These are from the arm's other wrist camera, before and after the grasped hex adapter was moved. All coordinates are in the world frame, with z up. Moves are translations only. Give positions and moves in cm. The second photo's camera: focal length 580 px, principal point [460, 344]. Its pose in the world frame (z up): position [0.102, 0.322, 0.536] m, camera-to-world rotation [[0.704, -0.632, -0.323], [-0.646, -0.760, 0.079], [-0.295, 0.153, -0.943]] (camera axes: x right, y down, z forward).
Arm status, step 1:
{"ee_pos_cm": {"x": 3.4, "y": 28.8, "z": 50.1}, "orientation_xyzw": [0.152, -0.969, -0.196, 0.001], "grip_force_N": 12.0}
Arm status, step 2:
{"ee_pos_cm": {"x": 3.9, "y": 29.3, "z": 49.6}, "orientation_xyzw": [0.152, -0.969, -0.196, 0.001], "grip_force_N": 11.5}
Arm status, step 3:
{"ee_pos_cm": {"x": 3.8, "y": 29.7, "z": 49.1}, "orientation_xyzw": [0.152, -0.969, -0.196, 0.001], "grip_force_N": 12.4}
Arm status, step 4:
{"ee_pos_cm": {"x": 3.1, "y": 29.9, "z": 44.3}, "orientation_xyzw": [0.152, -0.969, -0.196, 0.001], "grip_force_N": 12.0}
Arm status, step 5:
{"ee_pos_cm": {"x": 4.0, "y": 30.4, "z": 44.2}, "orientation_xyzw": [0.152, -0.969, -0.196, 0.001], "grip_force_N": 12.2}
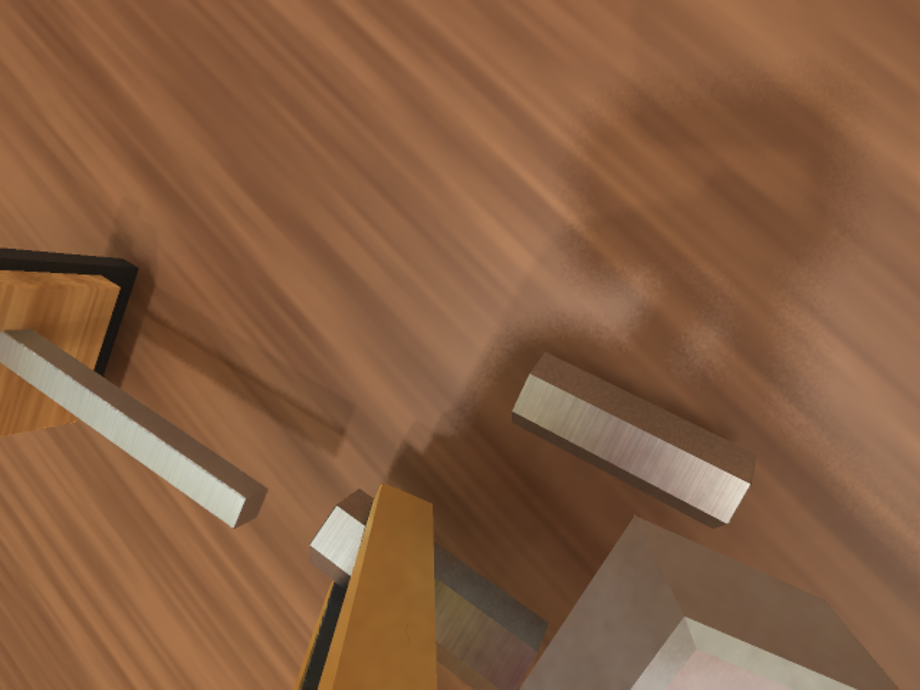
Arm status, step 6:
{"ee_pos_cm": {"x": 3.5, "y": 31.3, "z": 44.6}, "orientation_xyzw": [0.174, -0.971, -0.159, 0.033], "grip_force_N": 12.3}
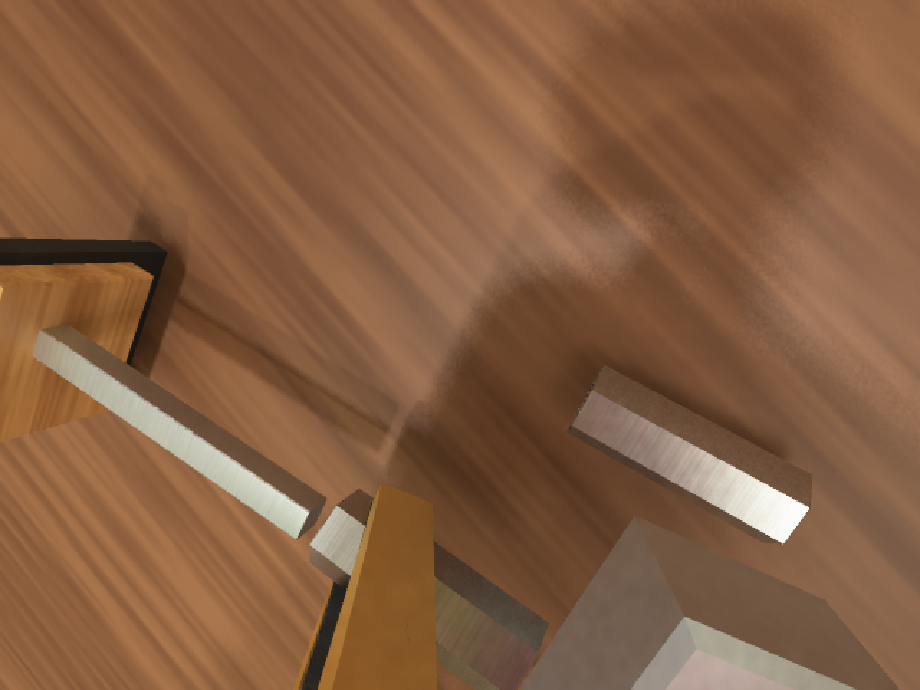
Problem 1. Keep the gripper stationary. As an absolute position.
{"x": 3.5, "y": 31.3, "z": 44.6}
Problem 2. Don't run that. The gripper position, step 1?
{"x": 3.4, "y": 28.8, "z": 50.1}
